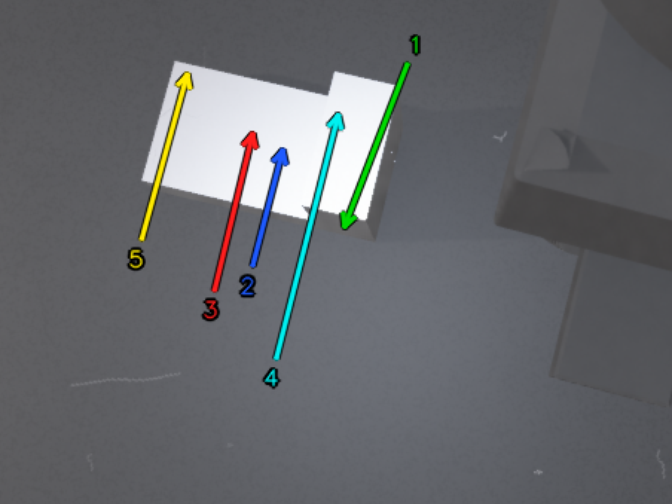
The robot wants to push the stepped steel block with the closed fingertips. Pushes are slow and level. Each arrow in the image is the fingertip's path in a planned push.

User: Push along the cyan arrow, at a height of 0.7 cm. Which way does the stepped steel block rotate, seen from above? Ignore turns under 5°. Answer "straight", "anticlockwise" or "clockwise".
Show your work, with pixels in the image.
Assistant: The push goes from [276, 358] to [338, 115].
In the image, it goes mostly up.
The center of mass is at [297, 154]. Projected to the push's height, it's at [300, 159].
The push's line passes right of the center of mass.
Pushing up, right of the center of mass, turns it counterclockwise.
Answer: anticlockwise
